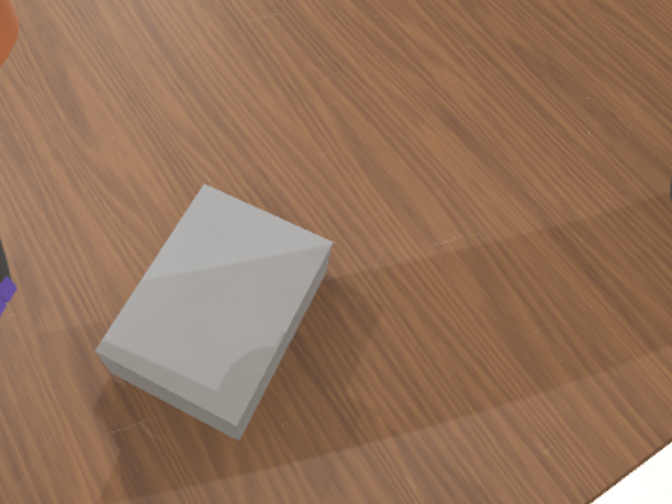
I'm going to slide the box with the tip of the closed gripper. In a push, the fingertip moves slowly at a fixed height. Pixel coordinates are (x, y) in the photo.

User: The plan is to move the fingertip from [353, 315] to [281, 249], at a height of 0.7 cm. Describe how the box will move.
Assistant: It slides, and turns counterclockwise by about 25° (seen from above).
